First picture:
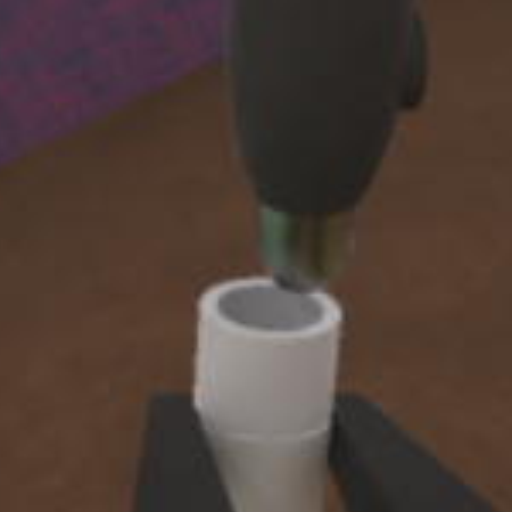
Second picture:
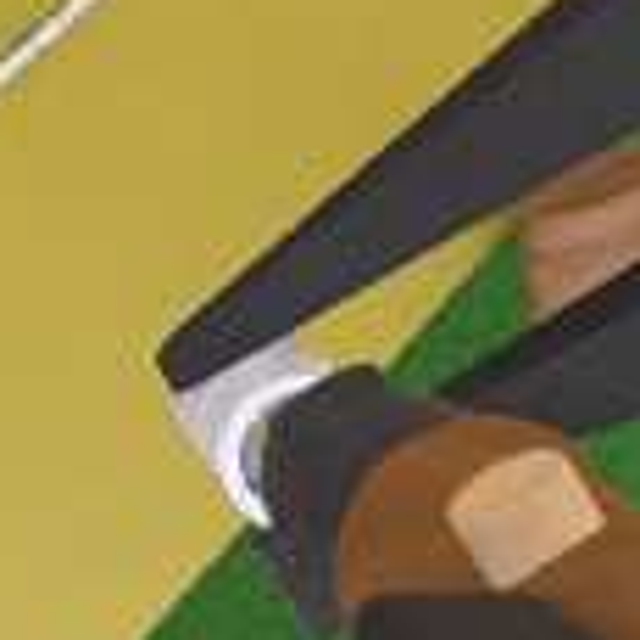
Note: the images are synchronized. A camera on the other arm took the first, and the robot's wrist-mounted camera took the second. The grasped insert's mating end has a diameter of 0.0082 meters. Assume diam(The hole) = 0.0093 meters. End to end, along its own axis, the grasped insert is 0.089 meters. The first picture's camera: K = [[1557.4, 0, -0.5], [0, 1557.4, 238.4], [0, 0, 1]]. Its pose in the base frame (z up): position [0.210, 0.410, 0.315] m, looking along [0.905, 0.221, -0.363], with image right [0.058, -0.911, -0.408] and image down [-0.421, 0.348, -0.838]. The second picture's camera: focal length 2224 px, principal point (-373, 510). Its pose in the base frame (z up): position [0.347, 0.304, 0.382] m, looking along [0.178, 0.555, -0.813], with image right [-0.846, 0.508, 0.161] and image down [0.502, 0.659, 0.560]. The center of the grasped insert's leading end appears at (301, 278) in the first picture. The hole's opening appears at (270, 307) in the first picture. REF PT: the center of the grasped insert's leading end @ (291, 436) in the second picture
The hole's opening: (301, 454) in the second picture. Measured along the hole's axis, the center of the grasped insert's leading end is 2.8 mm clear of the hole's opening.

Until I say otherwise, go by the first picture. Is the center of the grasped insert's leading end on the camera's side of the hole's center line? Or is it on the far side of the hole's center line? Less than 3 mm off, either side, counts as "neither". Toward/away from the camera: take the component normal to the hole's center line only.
neither
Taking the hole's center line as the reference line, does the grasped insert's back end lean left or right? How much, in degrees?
left, 1°
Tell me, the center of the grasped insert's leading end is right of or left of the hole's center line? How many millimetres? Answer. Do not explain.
right, 2.5 mm
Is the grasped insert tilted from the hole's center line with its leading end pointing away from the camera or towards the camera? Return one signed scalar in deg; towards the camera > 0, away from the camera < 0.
-6
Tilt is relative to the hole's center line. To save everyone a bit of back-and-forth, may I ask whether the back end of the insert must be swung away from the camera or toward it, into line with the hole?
Away
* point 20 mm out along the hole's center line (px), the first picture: (286, 87)
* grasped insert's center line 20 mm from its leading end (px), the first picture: (315, 63)
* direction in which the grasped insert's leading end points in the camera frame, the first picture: [0.04, 0.87, 0.48]
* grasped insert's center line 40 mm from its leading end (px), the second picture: (508, 578)
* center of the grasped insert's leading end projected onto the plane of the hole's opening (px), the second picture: (283, 427)
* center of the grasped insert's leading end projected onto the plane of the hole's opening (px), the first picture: (298, 307)
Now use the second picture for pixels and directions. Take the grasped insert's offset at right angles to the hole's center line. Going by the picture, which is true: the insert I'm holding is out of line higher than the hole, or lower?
higher
